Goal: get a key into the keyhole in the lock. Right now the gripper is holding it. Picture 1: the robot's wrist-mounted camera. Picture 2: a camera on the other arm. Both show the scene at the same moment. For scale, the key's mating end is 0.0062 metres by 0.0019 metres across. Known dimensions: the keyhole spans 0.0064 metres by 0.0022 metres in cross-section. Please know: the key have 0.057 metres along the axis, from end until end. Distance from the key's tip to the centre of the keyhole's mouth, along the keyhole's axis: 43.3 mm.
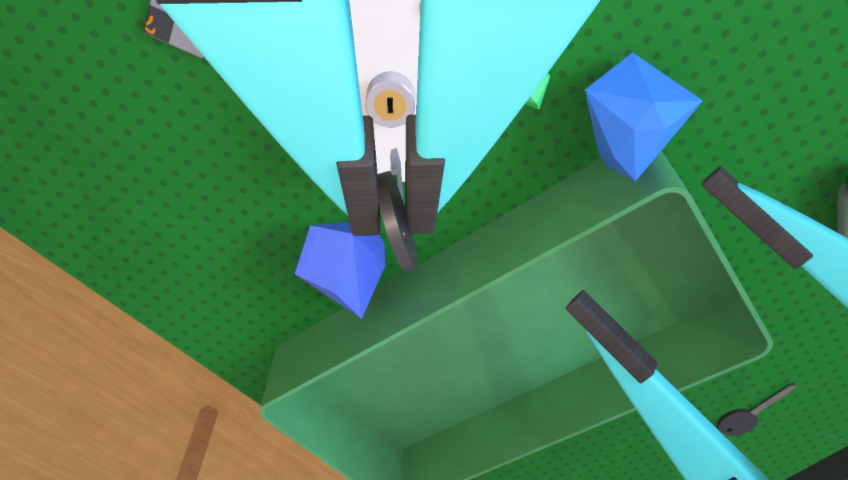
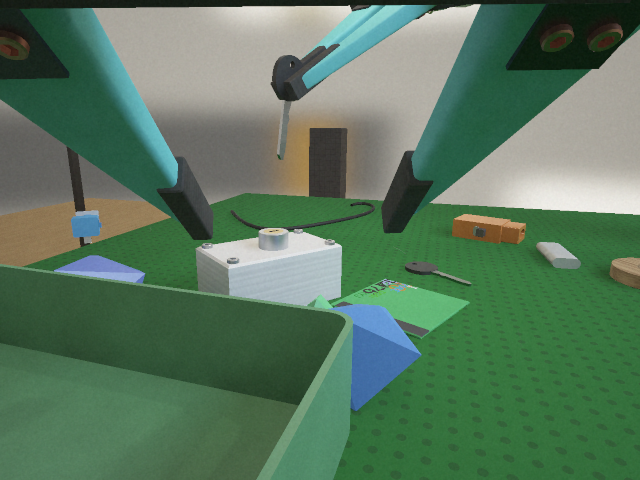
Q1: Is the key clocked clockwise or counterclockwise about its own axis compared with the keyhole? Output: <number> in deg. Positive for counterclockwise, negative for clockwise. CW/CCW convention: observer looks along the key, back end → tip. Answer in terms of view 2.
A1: 16

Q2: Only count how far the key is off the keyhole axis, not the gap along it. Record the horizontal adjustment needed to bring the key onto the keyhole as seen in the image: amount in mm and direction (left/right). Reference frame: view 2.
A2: 5.2 mm left

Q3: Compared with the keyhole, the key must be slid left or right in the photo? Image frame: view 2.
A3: Left

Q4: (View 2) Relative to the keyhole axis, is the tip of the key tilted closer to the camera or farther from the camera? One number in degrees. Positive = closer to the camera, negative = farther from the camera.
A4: 1

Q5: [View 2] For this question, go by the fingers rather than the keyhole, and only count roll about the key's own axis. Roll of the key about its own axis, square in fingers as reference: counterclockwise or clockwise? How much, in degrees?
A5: 16 degrees counterclockwise

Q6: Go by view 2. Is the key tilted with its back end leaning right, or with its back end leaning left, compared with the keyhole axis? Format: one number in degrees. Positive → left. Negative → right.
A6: -7
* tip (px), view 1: [394, 151]
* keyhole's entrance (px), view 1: [390, 105]
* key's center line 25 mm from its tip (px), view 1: [396, 185]
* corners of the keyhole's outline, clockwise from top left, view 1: [386, 97], [392, 97], [393, 113], [387, 113]
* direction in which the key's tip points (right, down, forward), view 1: [-0.06, -0.50, 0.86]
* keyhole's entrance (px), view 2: [273, 231]
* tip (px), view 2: [281, 159]
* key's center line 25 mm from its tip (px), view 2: [285, 115]
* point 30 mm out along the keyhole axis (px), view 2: [272, 182]
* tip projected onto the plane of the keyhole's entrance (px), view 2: [282, 231]
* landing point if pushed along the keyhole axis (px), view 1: [398, 94]

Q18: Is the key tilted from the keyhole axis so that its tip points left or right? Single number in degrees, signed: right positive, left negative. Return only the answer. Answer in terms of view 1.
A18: -2

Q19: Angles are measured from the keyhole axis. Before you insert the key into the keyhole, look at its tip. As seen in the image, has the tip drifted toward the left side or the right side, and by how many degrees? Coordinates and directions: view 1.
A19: The left side, 2 degrees
